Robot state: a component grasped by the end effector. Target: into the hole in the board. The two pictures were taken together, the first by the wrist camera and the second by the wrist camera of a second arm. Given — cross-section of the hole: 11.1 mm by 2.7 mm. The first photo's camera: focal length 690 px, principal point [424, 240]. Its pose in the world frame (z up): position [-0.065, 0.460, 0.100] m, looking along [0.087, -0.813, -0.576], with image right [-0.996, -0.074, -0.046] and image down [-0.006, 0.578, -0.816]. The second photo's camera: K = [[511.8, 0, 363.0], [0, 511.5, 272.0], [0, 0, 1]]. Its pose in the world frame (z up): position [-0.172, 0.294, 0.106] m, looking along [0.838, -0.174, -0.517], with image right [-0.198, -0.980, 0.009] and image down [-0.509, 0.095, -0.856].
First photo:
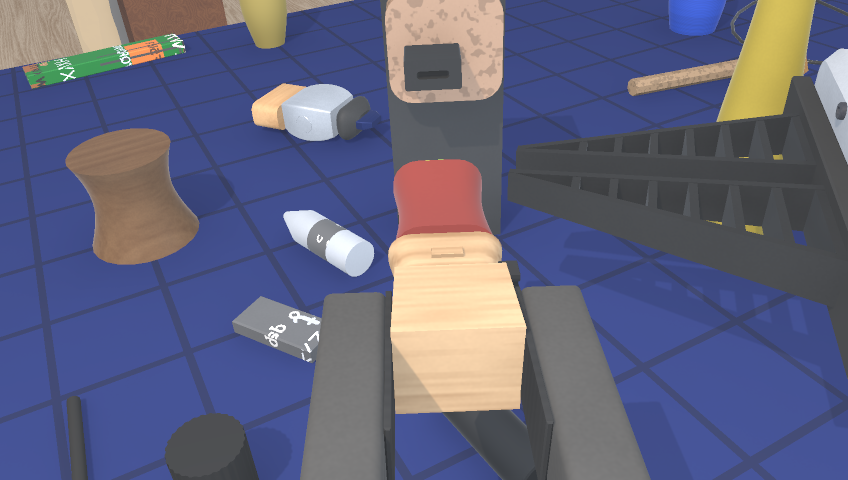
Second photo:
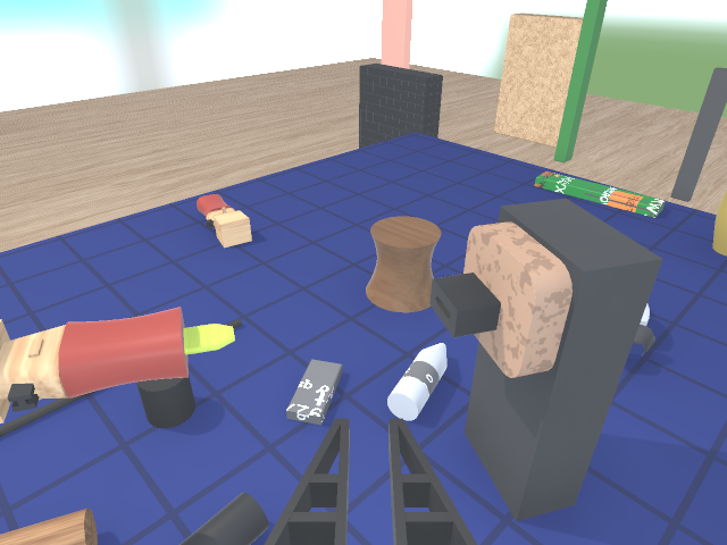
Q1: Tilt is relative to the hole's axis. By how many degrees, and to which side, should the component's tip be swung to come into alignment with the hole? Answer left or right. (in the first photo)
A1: 2 degrees, right

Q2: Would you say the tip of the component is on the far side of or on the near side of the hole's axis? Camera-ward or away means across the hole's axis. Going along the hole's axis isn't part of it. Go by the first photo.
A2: near side

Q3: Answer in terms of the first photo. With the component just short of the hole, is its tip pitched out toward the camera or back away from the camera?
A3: Back away from the camera

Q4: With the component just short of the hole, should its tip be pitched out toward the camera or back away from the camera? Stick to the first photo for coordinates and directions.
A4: Out toward the camera

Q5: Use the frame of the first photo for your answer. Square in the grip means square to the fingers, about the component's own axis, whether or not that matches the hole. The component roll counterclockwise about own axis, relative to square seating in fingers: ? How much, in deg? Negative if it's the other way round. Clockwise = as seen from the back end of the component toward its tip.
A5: 0

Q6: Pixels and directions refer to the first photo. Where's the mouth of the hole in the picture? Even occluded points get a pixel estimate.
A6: [433, 75]

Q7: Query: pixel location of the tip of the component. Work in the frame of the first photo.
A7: [434, 161]

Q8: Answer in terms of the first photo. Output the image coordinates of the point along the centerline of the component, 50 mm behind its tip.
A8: [448, 280]

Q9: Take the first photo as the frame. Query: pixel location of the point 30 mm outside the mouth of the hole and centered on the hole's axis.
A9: [435, 113]

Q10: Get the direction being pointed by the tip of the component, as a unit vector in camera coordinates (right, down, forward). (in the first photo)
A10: [-0.04, -0.55, 0.83]

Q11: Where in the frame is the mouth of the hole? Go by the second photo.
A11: [442, 307]

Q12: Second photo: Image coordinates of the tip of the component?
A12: [234, 333]

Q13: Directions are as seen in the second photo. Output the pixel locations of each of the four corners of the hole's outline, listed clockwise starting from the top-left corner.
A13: [436, 294], [450, 313], [449, 320], [435, 301]

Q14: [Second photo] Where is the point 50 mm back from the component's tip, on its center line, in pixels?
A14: [32, 364]

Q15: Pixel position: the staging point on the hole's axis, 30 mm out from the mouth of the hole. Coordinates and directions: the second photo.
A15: [350, 322]

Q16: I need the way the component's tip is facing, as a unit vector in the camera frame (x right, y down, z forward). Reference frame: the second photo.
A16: [0.95, -0.13, 0.28]

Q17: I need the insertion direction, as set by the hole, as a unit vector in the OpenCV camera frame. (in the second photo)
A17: [0.96, -0.14, 0.24]

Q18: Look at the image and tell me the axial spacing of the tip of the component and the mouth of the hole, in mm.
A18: 64 mm

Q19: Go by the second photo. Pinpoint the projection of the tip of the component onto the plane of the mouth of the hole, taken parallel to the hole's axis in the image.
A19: [442, 299]

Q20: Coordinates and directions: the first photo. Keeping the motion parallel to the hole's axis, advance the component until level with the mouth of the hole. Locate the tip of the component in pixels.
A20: [430, 67]
